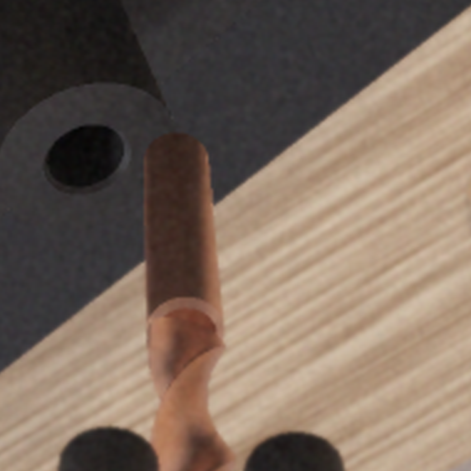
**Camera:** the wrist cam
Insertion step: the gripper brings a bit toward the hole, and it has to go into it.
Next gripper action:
Swing the bit's rear end 9° right and 22° away from the camera, pivoting on its leading end. Move the bit 9 mm left. Then push it straight in.
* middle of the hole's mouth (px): (87, 160)
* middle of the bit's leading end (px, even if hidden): (175, 160)
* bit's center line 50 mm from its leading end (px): (190, 413)
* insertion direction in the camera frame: [-0.28, -0.77, 0.57]
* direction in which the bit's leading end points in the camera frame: [-0.01, -0.58, 0.81]
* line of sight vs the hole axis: 43°
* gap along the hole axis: 5 mm
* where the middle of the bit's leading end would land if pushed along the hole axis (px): (162, 129)
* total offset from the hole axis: 9 mm
